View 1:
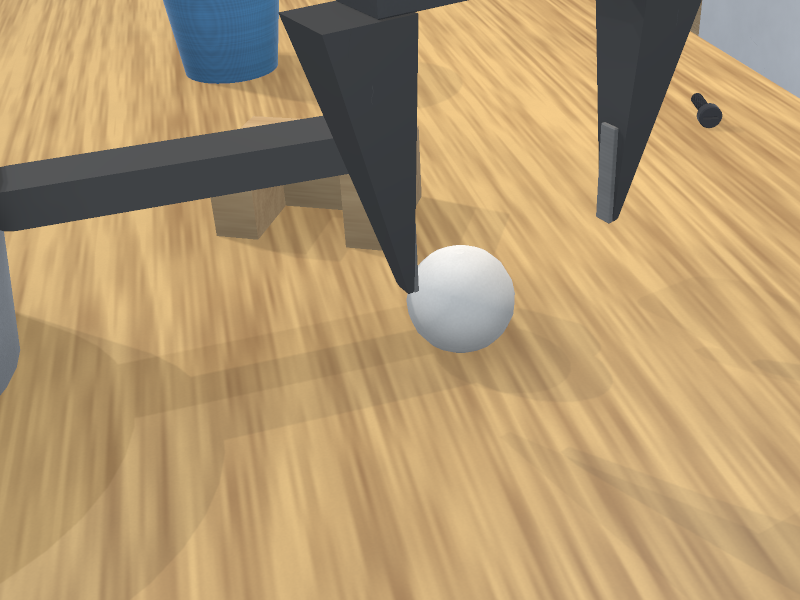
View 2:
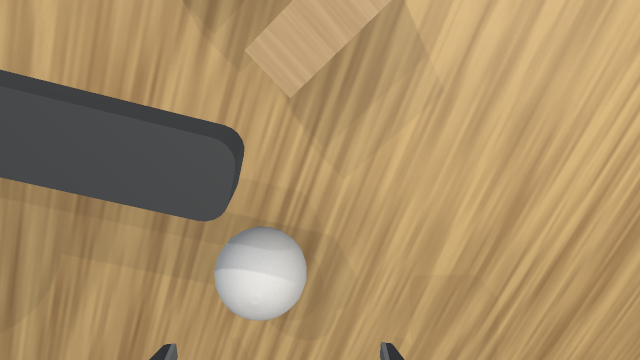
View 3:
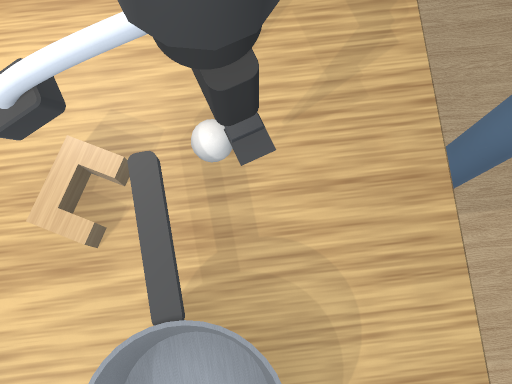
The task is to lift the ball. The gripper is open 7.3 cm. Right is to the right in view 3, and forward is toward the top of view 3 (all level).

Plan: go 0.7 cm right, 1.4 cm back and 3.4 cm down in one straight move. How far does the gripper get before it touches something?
All the way
